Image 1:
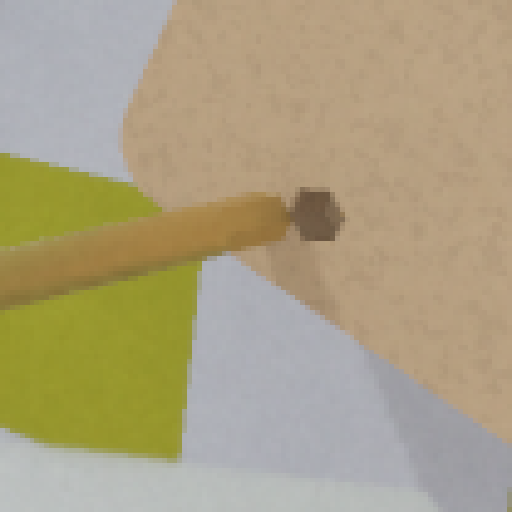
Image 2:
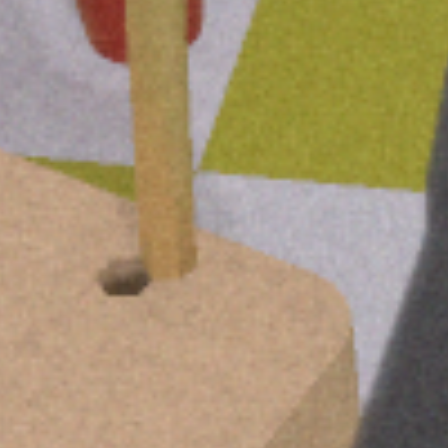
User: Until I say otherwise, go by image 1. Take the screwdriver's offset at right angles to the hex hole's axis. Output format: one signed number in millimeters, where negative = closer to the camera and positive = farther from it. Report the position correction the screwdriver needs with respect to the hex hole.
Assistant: -4.1
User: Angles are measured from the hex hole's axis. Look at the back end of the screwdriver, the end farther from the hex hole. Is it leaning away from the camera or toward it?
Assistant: Away
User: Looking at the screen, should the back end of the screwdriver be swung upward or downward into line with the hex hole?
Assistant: upward
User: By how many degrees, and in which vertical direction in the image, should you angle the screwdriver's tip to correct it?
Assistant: 5.9° down
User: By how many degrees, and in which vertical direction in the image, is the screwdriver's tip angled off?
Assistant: 5.9° up
